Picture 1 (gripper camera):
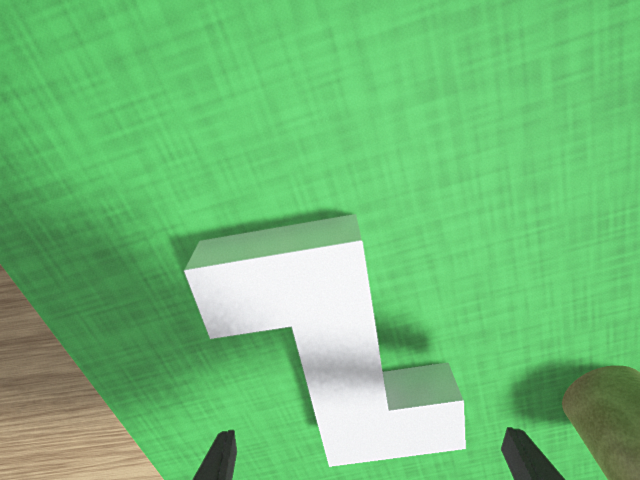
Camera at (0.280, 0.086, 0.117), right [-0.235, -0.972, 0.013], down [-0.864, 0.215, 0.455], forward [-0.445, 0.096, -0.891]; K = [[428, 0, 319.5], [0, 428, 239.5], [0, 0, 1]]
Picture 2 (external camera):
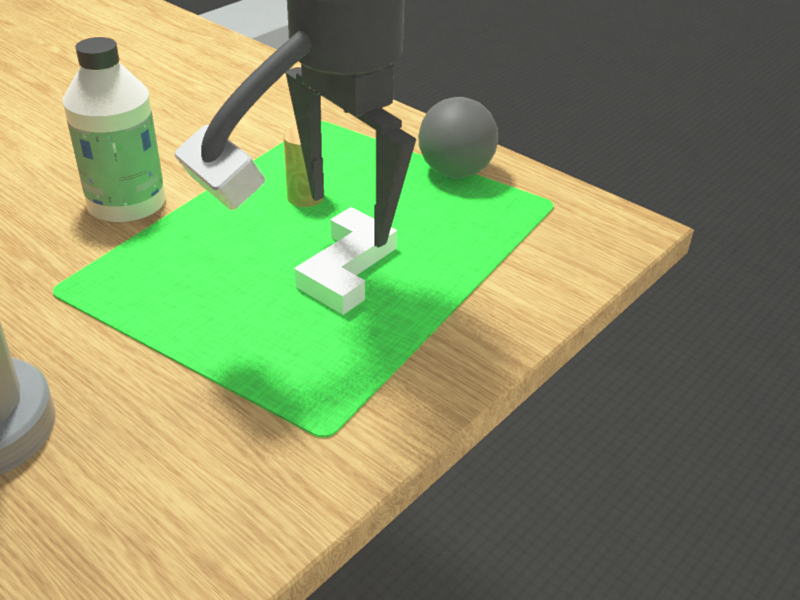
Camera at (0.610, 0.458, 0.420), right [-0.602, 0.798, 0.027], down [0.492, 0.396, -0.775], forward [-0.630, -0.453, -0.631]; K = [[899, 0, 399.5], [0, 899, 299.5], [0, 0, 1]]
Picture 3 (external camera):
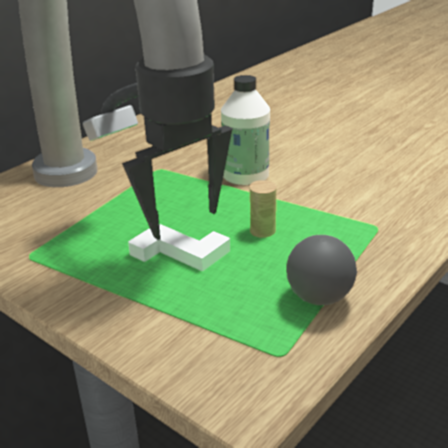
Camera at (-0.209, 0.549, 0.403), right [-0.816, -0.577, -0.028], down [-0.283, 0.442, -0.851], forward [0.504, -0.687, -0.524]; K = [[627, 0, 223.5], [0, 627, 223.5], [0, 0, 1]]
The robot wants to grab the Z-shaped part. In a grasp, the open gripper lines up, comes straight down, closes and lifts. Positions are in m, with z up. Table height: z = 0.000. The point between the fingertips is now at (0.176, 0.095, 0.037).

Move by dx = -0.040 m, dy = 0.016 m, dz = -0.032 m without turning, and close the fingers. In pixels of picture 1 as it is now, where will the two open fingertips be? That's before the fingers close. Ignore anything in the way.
(244, 442) and (434, 440)

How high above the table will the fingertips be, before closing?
0.005 m

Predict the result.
A finger catches its edge, and pushes it aside.

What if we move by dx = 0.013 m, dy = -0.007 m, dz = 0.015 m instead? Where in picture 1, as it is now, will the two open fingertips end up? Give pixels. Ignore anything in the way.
(237, 452) and (556, 448)

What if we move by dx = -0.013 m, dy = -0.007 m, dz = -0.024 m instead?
(278, 401) and (497, 399)
